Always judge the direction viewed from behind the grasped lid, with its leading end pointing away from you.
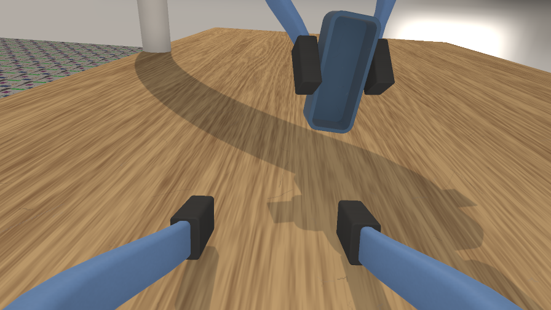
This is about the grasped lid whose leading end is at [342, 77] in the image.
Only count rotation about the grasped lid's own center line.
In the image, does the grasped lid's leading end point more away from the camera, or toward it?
toward

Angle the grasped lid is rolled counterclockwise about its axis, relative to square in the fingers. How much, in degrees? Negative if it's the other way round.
+7

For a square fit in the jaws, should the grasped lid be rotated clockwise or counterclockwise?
clockwise
